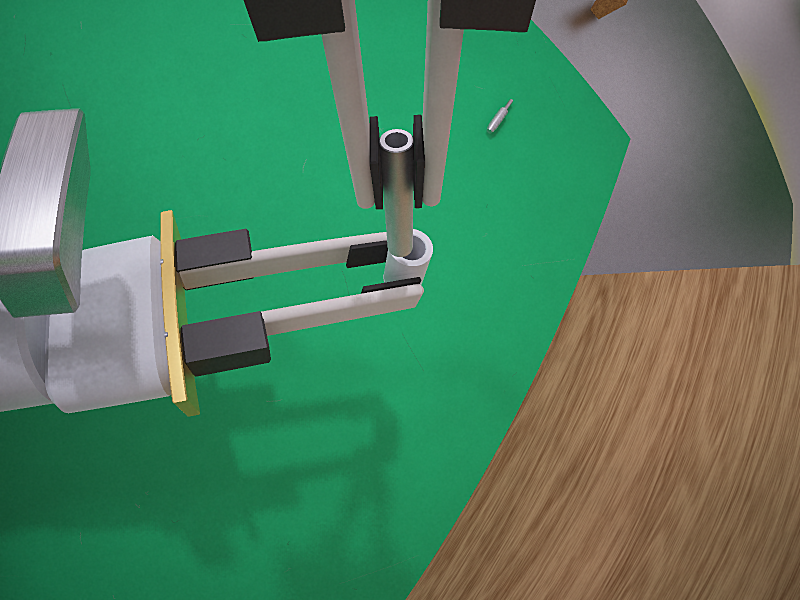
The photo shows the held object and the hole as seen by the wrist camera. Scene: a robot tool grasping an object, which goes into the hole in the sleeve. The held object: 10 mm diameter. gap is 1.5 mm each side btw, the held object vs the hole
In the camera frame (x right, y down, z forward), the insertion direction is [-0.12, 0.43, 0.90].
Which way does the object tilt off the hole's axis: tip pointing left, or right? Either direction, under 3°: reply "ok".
right

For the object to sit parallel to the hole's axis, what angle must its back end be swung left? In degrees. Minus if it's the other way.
-7

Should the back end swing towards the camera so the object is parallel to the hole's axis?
no

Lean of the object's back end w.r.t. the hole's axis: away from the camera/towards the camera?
towards

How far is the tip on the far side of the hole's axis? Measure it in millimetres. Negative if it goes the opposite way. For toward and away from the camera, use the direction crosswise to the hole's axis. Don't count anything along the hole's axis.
-8.5

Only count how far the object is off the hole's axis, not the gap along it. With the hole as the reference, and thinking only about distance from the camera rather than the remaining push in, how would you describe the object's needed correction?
Further from the camera

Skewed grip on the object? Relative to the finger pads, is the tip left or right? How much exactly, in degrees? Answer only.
0°

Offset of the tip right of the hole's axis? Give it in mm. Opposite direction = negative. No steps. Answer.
-4.4

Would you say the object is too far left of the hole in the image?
Yes

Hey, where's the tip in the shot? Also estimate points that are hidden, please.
(400, 246)

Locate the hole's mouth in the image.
(411, 246)

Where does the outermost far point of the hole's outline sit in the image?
(413, 235)

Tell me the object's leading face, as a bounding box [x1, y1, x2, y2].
[387, 235, 412, 257]

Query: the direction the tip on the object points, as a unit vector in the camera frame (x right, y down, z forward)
[0.02, 0.42, 0.91]

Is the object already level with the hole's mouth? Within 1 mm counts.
no

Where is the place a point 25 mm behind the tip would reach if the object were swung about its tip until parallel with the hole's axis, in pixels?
(408, 208)

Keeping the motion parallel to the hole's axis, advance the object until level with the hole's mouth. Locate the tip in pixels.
(397, 260)
